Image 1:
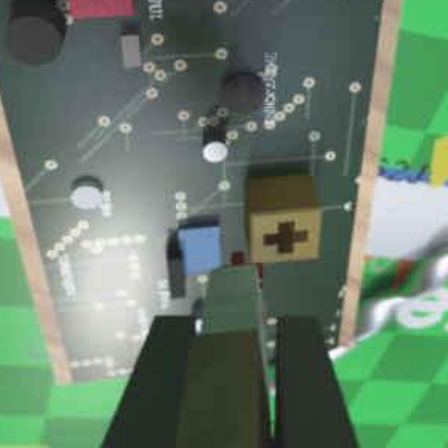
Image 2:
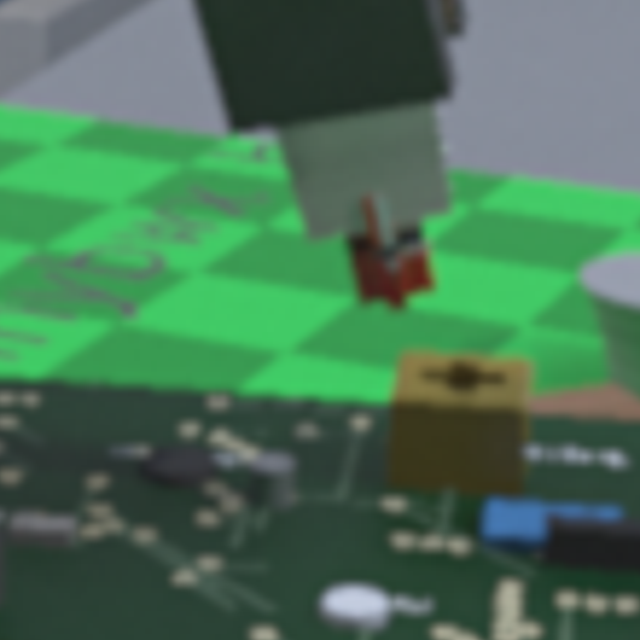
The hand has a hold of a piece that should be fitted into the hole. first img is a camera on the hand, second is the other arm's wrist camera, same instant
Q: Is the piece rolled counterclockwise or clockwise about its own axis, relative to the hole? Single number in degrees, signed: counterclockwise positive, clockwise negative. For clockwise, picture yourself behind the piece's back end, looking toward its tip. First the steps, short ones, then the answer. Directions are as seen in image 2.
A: Across its tip, its midline runs from [359, 302] to [436, 286]
Matched to the hole, that would run from [359, 300] to [436, 288]
So it's rolled about 6° counterclockwise
Final answer: 6

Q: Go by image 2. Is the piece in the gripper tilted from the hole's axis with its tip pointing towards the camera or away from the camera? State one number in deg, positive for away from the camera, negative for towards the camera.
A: 7

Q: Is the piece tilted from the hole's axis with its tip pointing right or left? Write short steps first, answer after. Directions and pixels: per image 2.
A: Tip at [397, 294]
10 mm back along its center line: [372, 185]
If it were straight, that would be at [402, 177]
The difference has a component of 29.3 px left
At about 12.4 px/mm, that's 29.3 / 12.4 = 2.4 mm
Its back end leans asin(2.4 / 10) = 14° that way, so its tip points right
Final answer: Right

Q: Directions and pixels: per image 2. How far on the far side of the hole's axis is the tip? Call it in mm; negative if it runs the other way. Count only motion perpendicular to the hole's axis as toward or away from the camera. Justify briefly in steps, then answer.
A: Image 2: tip at [397, 294], hole at [463, 376]
Image 1: tip at [240, 269], hole at [285, 238]
Let g be the gap along the axis, d the offset away from image 2's camera, and s the offset to the right in image 2
s ≈ -5.8 mm
In image 2 it looks 6.5 mm out along the axis: 0.94 g + 0.35 d = 6.5
In image 1 it looks -7.3 mm across the axis (right is positive): 0.99 d - 0.15 s = -7.3
Solving: g = 10.0 mm, d = -8.3 mm
Final answer: -8.3

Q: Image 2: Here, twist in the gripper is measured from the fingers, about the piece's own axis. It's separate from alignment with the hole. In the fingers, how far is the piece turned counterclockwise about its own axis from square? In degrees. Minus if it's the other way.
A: 7
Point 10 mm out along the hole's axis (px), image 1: [297, 287]
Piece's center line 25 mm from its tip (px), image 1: [235, 418]
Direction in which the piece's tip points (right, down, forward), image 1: [-0.01, -0.32, 0.95]
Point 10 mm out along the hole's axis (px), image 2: [468, 266]
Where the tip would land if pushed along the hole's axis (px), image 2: [392, 407]
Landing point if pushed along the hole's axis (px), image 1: [233, 219]

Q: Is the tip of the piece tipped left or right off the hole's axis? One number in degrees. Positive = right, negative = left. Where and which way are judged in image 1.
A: 6

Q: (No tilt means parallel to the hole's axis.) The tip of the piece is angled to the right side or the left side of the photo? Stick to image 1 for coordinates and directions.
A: It is angled to the right side.
